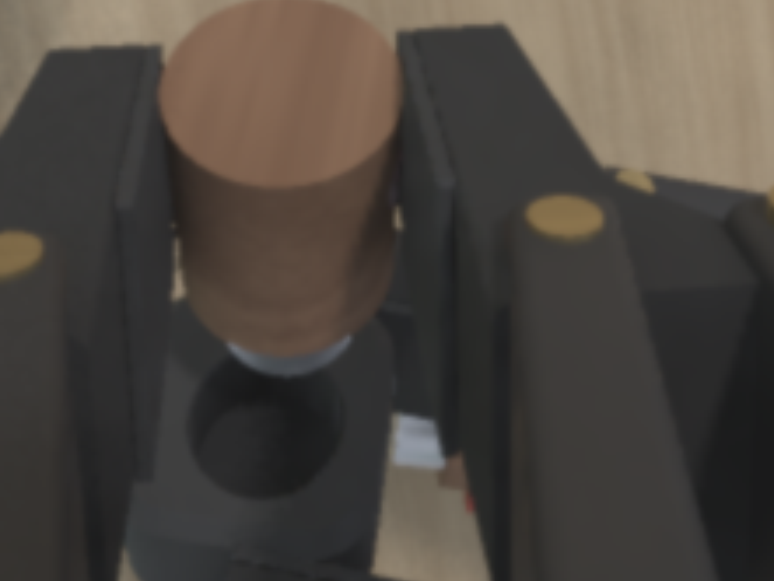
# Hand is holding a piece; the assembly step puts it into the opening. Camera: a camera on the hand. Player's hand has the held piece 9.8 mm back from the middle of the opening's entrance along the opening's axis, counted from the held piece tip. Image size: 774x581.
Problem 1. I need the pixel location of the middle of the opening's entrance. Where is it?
[265, 418]
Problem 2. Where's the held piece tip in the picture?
[288, 313]
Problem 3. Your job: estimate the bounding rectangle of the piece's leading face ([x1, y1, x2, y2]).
[224, 255, 353, 375]
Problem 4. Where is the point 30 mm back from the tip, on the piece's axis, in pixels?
[283, 125]
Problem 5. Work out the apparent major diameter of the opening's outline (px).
154 px
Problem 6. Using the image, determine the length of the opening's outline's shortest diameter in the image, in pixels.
145 px
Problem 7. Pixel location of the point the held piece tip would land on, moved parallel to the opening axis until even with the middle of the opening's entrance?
[291, 364]
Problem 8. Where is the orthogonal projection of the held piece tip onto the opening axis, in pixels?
[262, 367]
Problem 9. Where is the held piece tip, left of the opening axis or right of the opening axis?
right
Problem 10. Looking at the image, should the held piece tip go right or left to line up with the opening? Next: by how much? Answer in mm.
left, 3 mm
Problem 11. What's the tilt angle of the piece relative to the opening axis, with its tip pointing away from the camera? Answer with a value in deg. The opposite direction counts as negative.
0
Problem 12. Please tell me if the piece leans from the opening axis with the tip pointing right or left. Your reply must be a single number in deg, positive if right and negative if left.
-1
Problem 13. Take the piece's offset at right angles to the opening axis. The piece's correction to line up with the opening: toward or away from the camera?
Toward
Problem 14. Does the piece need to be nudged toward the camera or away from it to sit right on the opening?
Toward it
